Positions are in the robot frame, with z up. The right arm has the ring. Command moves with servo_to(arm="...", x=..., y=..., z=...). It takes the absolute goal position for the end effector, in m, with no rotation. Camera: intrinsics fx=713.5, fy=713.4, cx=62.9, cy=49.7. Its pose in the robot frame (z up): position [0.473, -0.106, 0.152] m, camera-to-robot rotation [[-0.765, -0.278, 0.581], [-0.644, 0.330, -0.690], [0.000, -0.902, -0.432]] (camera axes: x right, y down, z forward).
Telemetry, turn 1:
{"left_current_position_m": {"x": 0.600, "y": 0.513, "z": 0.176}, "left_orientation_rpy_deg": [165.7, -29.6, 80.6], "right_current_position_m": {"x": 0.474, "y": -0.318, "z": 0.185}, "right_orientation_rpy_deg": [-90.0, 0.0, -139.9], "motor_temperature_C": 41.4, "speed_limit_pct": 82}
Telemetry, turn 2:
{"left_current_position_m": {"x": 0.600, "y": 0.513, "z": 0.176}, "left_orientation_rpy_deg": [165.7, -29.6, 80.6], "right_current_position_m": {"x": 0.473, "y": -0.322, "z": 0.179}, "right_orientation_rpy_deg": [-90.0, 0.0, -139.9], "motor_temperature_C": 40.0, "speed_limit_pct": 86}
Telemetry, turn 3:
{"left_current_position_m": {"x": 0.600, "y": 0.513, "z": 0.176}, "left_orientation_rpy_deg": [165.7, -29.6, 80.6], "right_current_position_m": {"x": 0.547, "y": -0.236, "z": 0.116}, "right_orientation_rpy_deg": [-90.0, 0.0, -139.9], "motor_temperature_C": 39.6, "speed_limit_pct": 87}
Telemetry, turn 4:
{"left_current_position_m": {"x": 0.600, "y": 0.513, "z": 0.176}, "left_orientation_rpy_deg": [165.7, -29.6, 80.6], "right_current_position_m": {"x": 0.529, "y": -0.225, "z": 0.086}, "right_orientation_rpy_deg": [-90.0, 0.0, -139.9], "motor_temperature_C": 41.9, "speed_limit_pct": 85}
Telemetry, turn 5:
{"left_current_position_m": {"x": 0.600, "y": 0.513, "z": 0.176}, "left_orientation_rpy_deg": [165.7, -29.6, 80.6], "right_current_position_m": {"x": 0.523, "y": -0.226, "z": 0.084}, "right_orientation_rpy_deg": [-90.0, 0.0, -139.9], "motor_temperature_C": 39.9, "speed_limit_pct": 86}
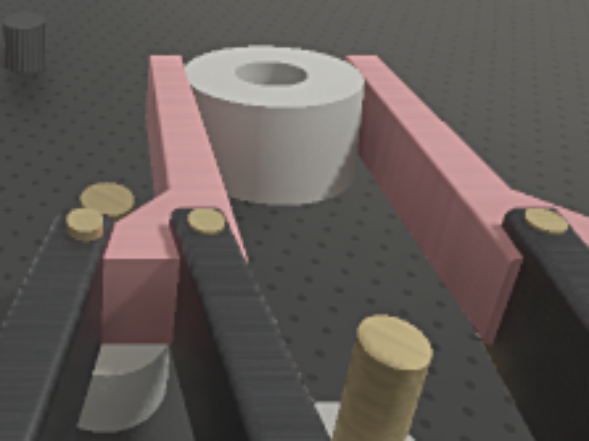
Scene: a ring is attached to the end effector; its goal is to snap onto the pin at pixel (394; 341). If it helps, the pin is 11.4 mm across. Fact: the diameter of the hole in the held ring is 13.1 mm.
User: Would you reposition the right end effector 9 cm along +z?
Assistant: servo_to(arm="right", x=0.523, y=-0.226, z=0.174)
